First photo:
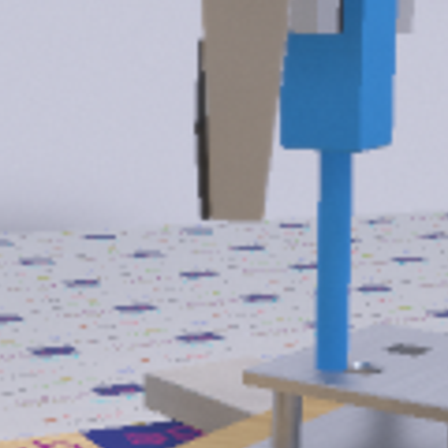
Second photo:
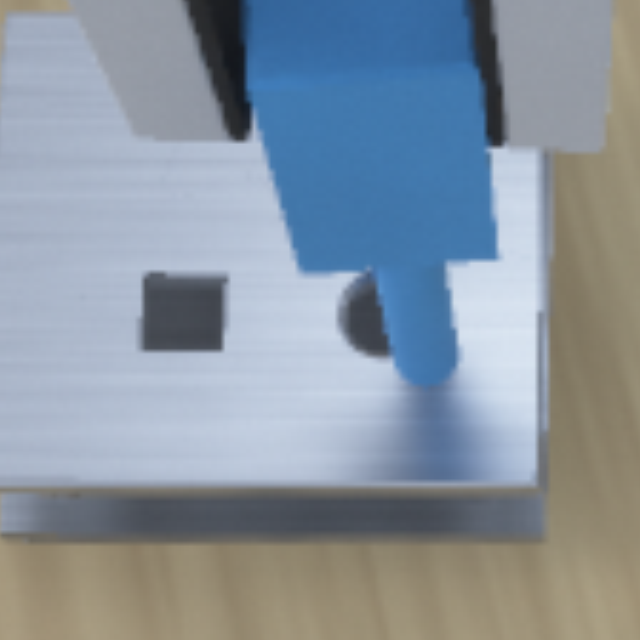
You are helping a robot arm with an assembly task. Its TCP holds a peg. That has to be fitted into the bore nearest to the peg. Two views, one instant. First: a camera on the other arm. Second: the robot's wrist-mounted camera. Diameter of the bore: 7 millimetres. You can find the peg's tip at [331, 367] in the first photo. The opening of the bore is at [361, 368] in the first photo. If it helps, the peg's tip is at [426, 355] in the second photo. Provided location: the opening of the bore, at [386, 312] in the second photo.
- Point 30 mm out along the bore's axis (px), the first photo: [369, 187]
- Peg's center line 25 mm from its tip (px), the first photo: [334, 217]
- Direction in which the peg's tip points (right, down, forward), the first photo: [-0.01, 0.97, 0.24]
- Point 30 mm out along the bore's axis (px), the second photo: [352, 162]
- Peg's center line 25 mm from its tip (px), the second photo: [405, 241]
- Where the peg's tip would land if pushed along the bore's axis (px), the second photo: [426, 356]
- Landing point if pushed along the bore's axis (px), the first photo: [331, 368]
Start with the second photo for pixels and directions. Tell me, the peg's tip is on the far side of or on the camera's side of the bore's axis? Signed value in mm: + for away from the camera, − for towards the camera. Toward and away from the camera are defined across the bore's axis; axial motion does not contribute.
-4.5
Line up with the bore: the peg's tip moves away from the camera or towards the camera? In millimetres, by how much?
4.5 mm away
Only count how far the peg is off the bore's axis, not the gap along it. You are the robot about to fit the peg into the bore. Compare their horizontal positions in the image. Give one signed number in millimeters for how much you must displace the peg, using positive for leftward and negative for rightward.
+2.4 mm
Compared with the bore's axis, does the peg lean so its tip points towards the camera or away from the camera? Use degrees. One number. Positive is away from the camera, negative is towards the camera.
1
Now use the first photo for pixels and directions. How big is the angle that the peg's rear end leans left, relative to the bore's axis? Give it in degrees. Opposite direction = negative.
1
